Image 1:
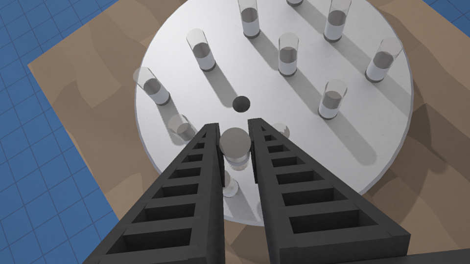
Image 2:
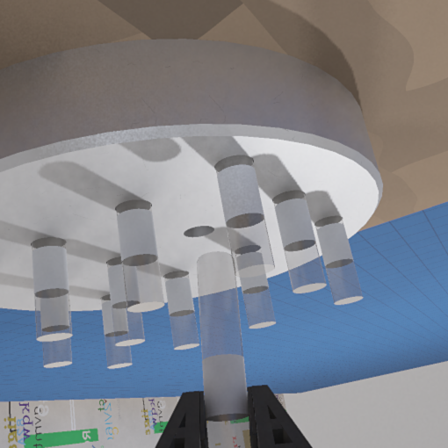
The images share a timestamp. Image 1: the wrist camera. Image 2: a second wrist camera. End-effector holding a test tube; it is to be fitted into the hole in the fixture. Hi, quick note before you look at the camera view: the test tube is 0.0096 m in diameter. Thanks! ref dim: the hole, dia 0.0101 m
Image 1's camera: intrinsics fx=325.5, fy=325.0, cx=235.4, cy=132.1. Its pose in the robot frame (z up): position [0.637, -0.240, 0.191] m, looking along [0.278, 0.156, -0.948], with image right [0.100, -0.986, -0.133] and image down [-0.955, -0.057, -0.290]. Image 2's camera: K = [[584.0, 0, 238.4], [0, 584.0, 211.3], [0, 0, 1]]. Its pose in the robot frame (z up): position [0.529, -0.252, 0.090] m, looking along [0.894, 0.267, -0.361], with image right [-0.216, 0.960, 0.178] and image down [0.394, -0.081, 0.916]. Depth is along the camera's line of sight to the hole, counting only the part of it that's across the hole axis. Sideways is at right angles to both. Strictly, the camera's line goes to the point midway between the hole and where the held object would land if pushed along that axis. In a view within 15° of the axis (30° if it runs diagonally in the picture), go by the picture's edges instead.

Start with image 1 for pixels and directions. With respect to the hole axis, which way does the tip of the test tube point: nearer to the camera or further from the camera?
further

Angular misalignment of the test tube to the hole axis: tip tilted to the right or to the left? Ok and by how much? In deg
left, 3°

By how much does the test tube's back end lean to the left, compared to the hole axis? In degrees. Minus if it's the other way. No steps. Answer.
-3

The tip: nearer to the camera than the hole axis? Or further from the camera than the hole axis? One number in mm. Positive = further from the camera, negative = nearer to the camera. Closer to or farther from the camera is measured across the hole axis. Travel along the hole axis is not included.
-34.3

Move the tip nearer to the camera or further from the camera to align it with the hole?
further

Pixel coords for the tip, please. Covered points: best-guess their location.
(238, 160)

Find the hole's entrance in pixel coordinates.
(241, 104)

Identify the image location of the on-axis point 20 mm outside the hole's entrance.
(236, 89)

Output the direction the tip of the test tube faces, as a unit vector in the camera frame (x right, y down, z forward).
[0.03, 0.19, 0.98]

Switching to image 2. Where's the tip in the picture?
(215, 258)

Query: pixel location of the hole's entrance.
(198, 231)

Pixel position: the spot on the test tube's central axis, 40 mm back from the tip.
(228, 424)

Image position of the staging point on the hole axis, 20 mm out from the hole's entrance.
(208, 291)

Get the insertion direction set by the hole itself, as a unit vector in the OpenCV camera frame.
[-0.18, -0.92, 0.36]

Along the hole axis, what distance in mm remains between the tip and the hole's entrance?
20.9 mm

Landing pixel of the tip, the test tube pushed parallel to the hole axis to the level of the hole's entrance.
(202, 184)

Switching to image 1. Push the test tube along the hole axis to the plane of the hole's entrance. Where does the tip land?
(243, 169)
